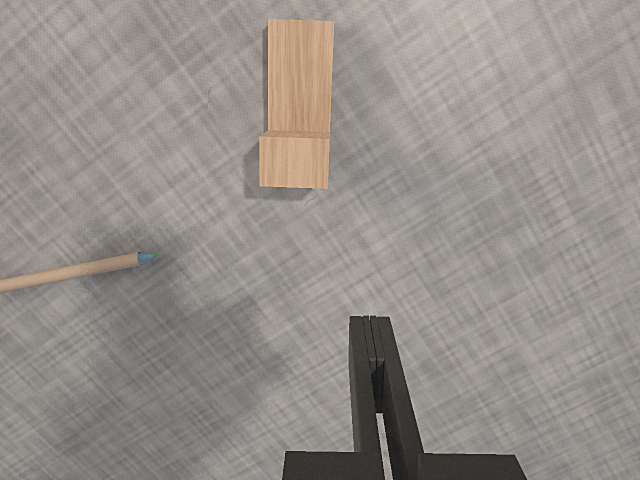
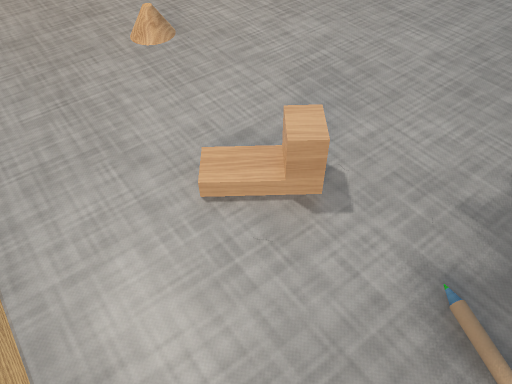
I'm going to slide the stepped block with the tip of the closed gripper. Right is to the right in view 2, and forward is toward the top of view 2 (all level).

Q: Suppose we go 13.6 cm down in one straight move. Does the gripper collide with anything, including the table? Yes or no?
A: No
